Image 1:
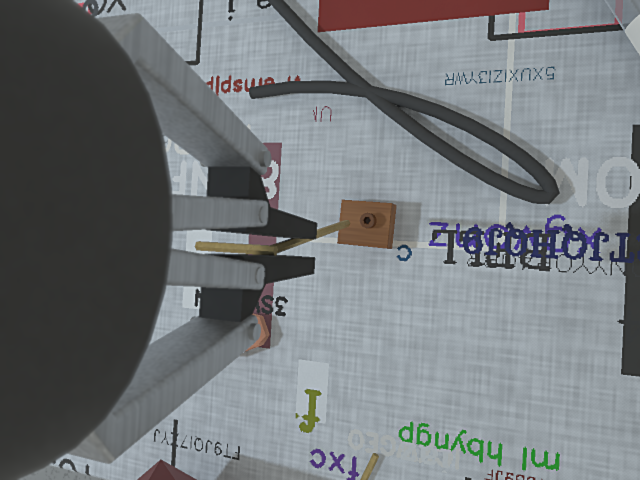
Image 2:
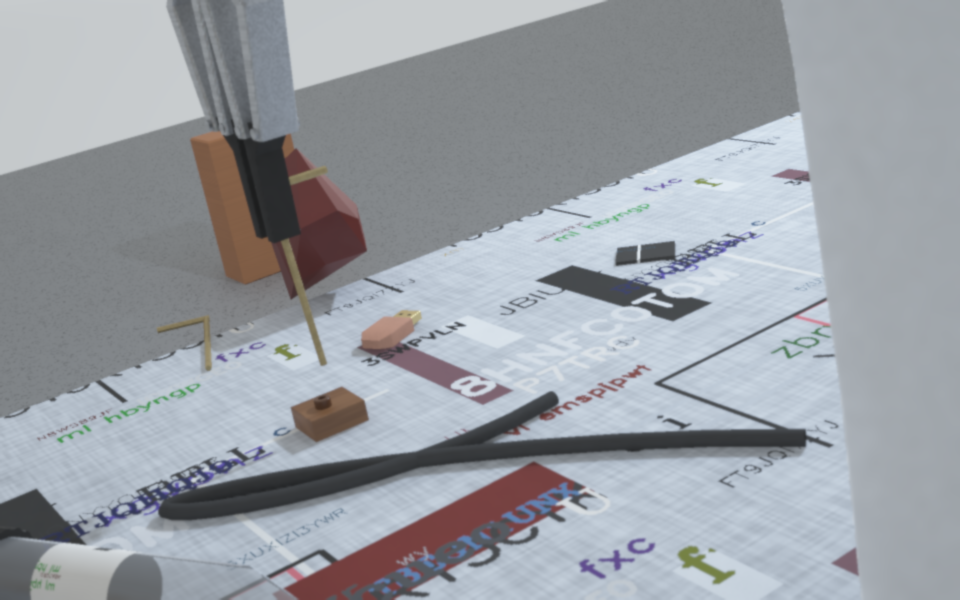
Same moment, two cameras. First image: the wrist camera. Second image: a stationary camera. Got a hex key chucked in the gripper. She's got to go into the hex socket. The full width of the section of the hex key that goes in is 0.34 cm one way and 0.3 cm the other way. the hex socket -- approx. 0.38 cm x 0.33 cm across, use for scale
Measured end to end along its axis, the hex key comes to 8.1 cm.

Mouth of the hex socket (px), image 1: (366, 220)
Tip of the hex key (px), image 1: (347, 223)
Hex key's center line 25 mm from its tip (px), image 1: (328, 229)
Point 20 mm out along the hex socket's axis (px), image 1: (354, 217)
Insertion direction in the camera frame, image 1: [0.35, 0.04, 0.94]
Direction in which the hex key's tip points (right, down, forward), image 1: [0.36, -0.14, 0.92]
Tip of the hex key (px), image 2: (324, 364)
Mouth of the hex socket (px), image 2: (321, 397)
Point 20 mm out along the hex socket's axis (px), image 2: (311, 355)
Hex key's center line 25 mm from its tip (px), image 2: (306, 310)
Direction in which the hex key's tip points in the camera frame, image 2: [0.27, 0.94, 0.19]
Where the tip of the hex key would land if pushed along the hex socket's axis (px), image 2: (330, 391)
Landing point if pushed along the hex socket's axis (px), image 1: (355, 224)

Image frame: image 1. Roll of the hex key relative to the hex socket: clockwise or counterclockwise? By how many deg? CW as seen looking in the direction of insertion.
Unclear from this view: probably between 18.0° clockwise and 15.0° counterclockwise. I'd look again from closer, or from another side.

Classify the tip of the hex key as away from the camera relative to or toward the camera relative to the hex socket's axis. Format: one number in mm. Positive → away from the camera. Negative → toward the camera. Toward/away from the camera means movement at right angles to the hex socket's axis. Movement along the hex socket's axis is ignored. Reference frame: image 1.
+5.2

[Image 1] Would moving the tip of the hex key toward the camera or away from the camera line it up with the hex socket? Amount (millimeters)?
5.2 mm toward

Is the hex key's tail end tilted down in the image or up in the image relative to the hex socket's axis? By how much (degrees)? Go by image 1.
10.0° down

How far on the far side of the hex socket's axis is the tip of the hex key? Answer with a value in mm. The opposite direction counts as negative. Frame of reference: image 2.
+4.5
